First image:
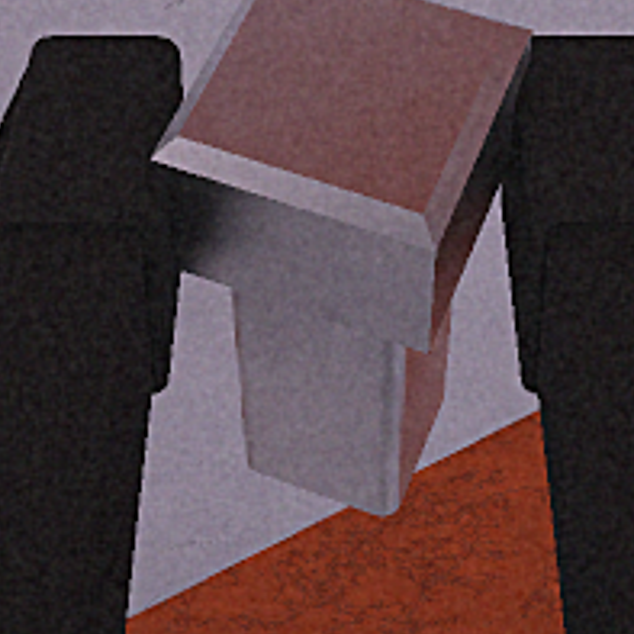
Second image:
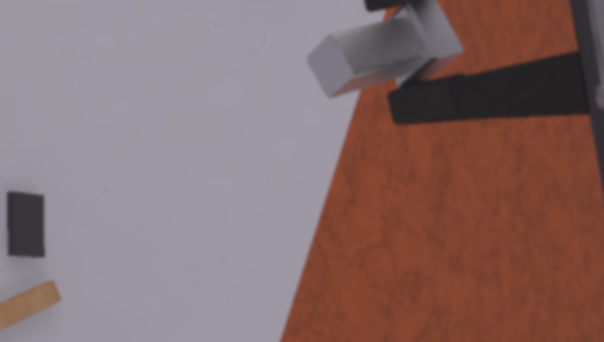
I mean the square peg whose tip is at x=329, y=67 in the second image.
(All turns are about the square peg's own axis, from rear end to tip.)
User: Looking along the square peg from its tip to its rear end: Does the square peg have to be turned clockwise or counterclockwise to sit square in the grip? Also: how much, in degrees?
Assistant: 21.5 degrees clockwise
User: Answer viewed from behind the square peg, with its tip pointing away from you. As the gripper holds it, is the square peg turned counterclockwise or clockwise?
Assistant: Clockwise
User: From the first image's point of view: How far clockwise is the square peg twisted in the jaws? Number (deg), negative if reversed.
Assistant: +21.5
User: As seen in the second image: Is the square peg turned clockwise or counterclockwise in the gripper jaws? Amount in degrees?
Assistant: 21.5 degrees counterclockwise
